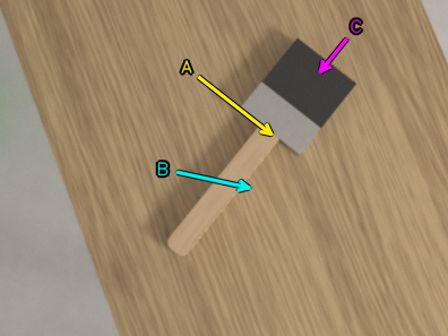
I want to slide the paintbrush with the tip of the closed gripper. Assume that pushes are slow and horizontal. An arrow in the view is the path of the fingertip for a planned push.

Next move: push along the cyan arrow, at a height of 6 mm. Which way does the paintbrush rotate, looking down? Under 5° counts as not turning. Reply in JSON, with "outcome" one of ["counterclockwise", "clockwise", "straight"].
{"outcome": "counterclockwise"}
